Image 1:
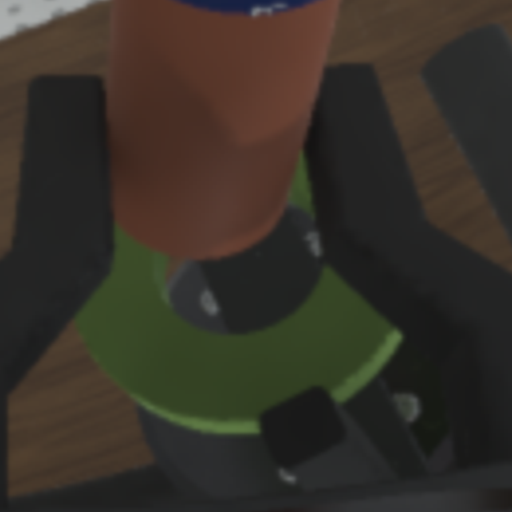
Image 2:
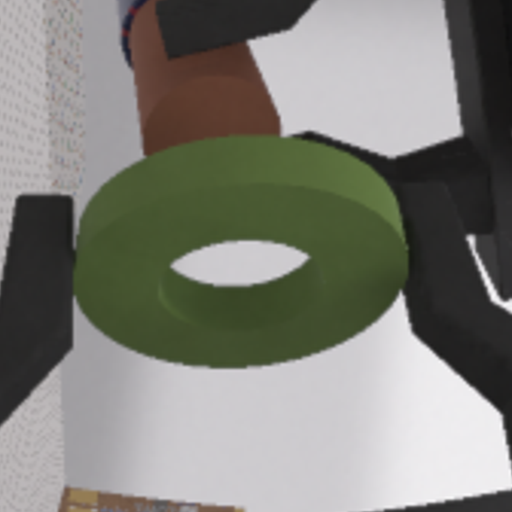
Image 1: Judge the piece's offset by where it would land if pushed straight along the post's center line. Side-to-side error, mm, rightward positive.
7 mm

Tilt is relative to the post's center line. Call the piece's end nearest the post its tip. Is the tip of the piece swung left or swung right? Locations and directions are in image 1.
It's swung left.

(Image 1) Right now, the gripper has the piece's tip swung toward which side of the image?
Left

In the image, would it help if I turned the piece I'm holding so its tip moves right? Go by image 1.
Yes

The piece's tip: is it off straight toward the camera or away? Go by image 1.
Toward, by 14°.

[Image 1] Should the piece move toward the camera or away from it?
toward

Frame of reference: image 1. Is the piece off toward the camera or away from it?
away
